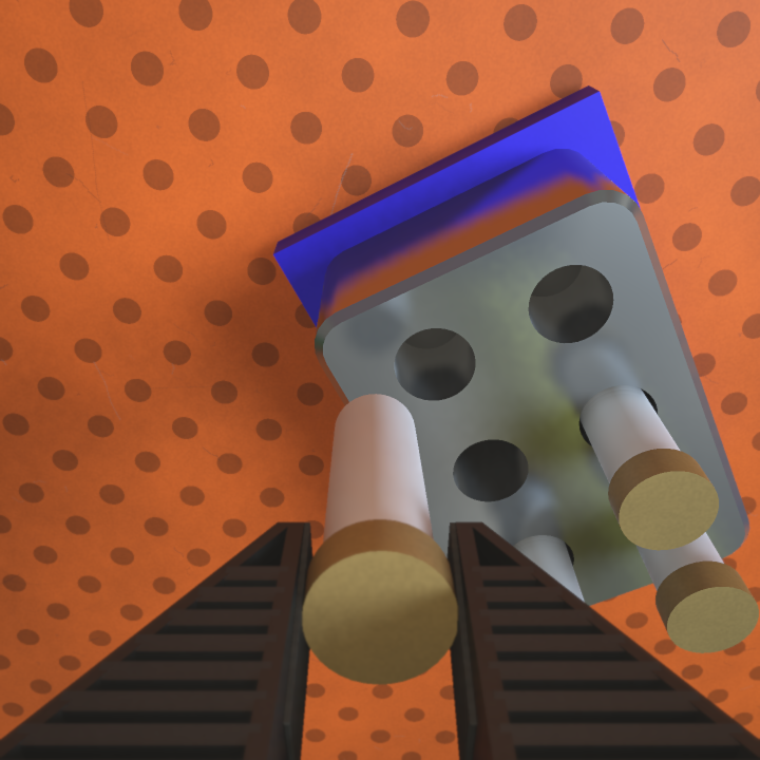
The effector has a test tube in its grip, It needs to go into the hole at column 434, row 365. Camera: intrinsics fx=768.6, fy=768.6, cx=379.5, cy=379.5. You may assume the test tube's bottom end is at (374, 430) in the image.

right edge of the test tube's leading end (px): (410, 426)
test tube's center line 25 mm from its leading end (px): (376, 491)
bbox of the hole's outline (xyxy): [394, 328, 475, 400]
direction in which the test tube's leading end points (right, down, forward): [-0.02, -0.31, 0.95]
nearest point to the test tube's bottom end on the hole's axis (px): (443, 419)
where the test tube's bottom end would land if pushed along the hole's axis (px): (374, 375)
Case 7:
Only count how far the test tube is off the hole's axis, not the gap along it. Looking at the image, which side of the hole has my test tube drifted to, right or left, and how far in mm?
Left, 12.6 mm
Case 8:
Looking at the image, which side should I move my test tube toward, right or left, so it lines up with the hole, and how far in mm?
Right, 12.6 mm
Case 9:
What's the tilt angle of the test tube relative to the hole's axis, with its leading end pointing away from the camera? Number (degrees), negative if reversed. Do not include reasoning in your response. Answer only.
10
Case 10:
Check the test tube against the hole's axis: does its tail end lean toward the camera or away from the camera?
toward
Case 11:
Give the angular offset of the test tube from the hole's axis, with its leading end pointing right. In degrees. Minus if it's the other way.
-1
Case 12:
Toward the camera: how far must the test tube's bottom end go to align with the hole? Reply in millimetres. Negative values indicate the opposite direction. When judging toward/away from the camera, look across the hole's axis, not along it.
1.2
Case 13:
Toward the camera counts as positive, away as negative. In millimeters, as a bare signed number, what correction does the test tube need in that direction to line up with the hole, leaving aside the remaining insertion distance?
1.2
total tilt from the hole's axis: 10°
